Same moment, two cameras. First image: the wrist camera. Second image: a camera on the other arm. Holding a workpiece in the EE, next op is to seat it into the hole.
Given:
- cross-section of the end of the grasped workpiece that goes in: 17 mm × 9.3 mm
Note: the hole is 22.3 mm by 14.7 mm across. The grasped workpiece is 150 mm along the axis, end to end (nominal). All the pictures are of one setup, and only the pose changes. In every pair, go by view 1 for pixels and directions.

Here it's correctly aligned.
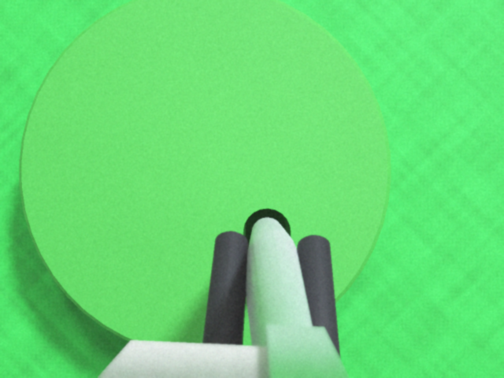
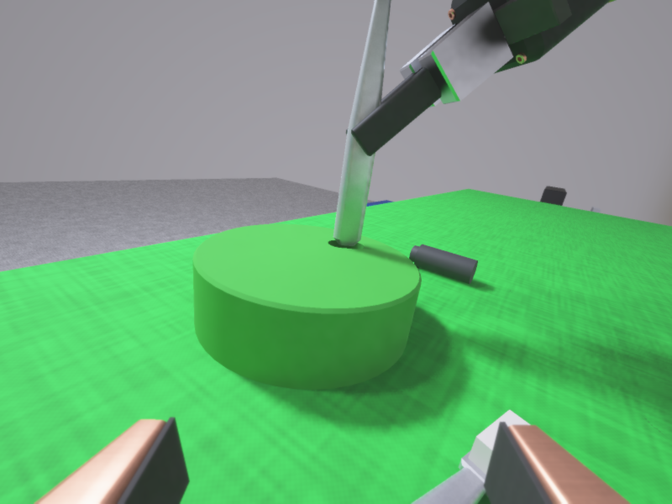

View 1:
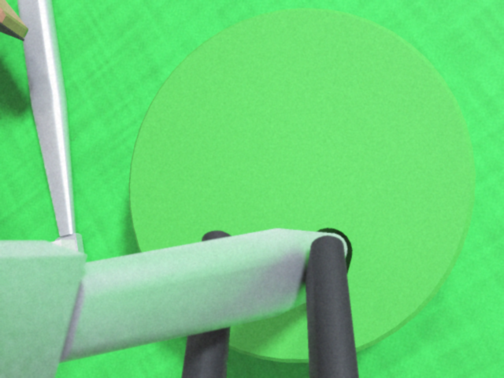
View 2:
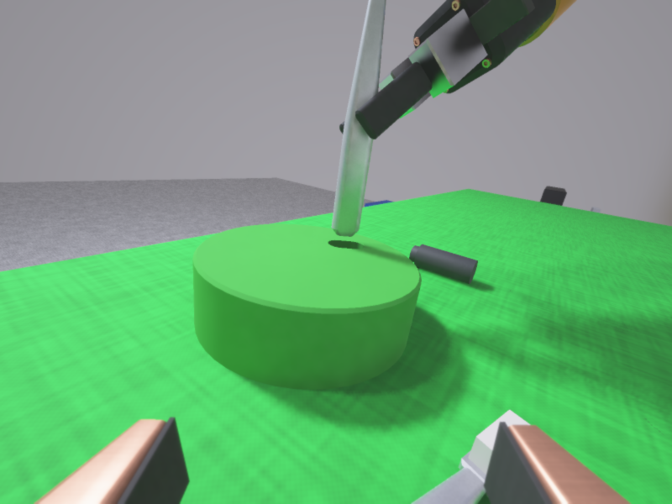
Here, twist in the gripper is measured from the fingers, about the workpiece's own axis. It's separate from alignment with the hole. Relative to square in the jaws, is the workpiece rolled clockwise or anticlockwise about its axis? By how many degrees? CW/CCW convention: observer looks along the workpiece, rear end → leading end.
13° clockwise
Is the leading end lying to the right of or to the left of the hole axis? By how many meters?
0.0024 m right
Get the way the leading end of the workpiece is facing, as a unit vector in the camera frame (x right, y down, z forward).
[0.31, 0.10, 0.95]

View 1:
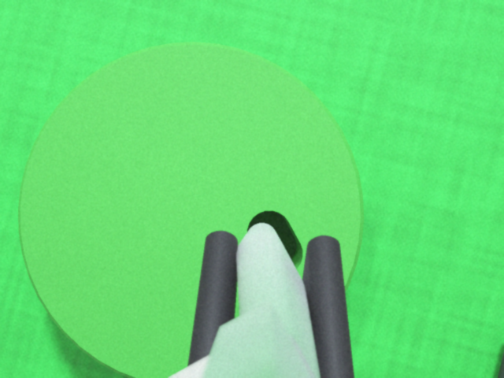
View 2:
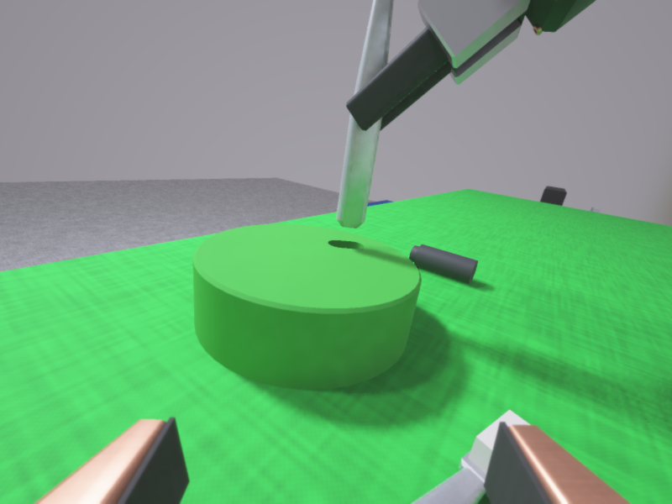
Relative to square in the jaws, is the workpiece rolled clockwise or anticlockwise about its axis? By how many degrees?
31° anticlockwise
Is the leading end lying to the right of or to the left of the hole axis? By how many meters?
0.0024 m left
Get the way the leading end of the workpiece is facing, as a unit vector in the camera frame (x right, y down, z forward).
[0.02, 0.04, 1.00]

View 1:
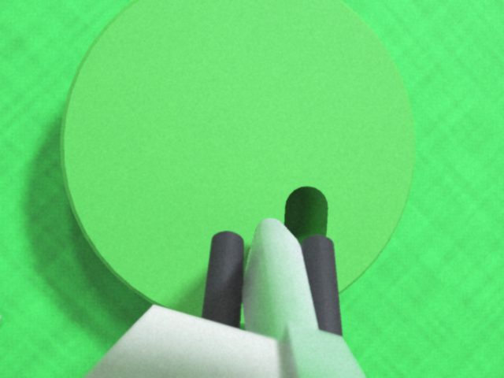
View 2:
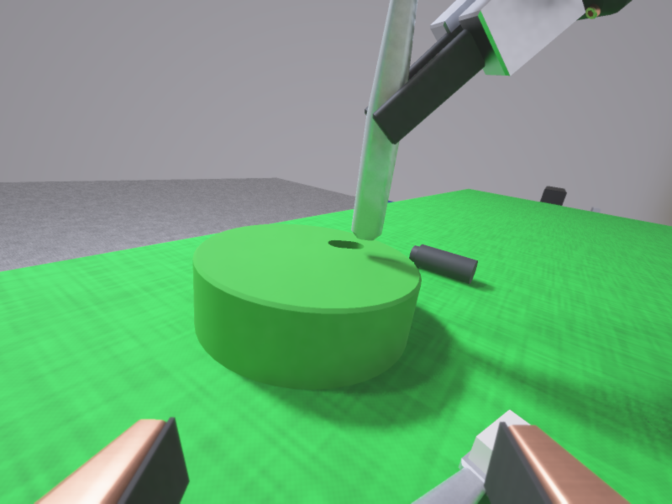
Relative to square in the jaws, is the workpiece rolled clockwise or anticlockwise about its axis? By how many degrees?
13° clockwise
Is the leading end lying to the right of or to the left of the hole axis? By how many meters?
0.0149 m left
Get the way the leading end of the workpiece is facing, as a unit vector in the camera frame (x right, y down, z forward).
[0.01, 0.02, 1.00]

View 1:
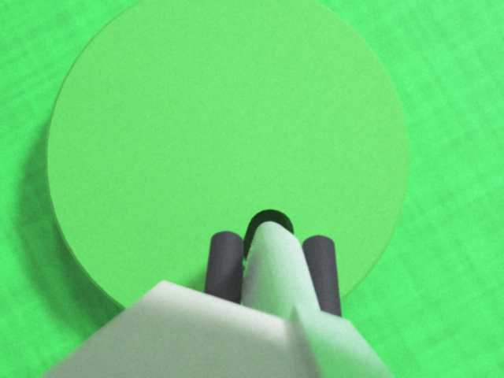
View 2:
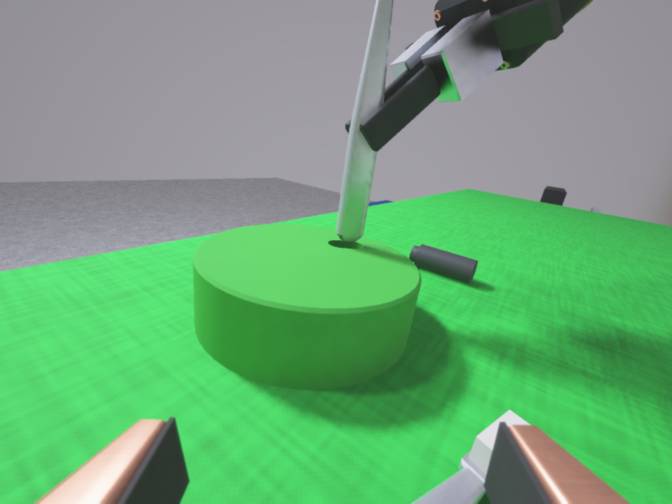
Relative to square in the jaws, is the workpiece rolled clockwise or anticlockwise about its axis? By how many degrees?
15° clockwise
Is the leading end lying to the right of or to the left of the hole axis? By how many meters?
0.0003 m left
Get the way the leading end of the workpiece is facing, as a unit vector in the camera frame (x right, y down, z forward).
[0.01, 0.03, 1.00]
